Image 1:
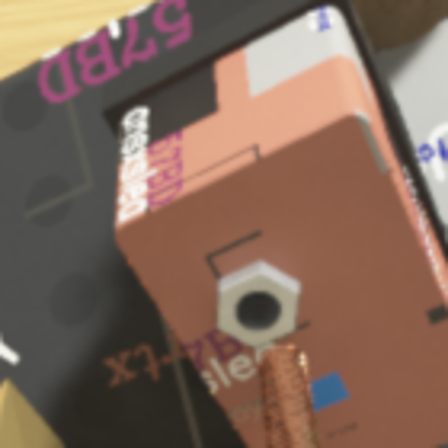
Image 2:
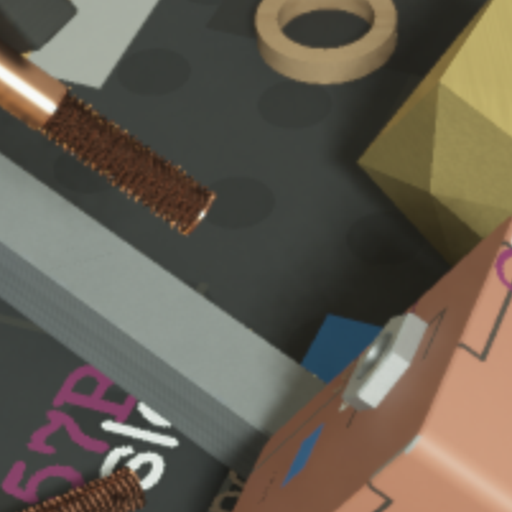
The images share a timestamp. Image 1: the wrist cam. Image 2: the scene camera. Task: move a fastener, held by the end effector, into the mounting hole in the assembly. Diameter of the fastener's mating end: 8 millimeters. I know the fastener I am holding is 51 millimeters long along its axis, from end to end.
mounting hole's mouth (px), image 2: (374, 355)
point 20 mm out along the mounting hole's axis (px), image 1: (264, 374)
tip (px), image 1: (282, 364)

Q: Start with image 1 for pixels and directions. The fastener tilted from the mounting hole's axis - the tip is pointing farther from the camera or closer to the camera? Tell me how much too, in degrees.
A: 0.0°

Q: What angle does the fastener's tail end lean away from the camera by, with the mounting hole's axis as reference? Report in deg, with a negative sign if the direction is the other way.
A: 0.0

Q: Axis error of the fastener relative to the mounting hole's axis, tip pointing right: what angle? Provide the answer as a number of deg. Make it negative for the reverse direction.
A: 0.0

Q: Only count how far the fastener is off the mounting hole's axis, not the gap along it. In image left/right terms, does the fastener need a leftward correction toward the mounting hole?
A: Yes

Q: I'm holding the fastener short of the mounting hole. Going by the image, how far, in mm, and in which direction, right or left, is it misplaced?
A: 3.2 mm, right

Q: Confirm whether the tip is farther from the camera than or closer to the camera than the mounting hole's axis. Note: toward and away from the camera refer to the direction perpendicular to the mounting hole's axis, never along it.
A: closer
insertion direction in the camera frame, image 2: [0.80, 0.58, 0.14]
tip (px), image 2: (200, 214)
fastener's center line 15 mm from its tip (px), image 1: (289, 422)
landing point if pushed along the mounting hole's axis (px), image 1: (268, 248)
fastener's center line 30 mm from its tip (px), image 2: (32, 95)
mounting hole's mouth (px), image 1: (258, 311)
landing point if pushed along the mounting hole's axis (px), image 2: (397, 354)

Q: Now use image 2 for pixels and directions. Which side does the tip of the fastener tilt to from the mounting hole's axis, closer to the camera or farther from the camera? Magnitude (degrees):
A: 0.0°
